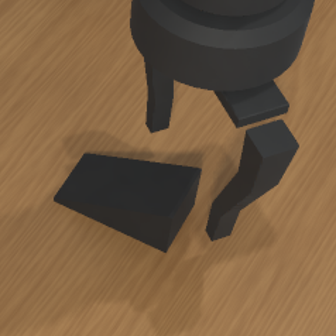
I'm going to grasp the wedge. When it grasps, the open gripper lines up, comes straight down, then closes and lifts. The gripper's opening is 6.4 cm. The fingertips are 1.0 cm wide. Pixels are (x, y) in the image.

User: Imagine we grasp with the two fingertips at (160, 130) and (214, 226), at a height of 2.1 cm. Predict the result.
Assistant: It slips out as the fingers close.
